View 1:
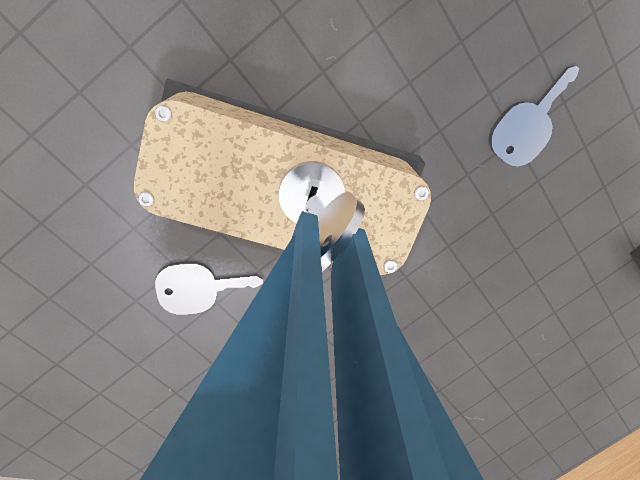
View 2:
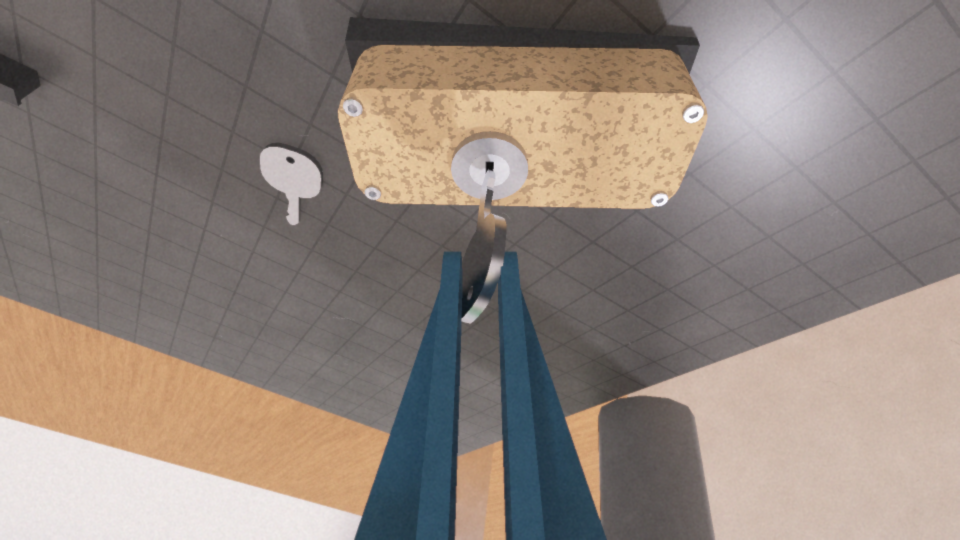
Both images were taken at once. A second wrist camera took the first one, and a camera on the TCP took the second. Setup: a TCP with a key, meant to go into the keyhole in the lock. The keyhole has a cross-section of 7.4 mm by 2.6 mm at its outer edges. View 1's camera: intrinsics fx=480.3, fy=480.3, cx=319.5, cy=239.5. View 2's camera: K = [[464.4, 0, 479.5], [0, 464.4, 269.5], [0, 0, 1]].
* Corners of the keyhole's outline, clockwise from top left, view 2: (485, 161), (493, 161), (493, 180), (485, 180)

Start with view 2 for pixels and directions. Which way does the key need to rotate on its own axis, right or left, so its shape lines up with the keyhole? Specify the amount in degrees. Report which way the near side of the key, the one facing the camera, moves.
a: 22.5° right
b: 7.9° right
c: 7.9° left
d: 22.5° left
d
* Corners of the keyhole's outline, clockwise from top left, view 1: (311, 185), (318, 187), (312, 205), (305, 203)
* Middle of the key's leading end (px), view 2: (489, 172)
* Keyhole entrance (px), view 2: (489, 171)
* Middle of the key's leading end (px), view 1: (310, 201)
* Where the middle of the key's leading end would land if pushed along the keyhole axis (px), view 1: (310, 199)
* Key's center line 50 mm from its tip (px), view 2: (473, 312)
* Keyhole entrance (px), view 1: (312, 195)

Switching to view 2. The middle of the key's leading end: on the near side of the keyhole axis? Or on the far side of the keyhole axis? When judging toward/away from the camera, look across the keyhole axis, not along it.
Near side
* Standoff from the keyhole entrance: 2.7 mm
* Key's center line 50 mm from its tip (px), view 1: (334, 250)
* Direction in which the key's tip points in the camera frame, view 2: [0.09, -0.82, 0.56]

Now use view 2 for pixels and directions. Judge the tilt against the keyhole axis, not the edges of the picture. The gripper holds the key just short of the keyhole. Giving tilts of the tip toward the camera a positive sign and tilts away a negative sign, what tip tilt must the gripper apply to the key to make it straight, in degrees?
-4.9°

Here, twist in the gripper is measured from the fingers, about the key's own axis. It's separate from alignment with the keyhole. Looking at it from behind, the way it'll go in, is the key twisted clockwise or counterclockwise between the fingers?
clockwise

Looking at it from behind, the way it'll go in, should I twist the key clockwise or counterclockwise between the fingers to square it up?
counterclockwise
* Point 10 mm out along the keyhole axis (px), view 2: (488, 191)
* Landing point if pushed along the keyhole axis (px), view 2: (490, 167)

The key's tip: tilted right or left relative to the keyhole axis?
Right

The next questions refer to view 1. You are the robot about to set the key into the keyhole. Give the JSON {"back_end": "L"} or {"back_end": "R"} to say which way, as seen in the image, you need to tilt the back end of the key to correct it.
{"back_end": "L"}

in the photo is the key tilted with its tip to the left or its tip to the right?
left
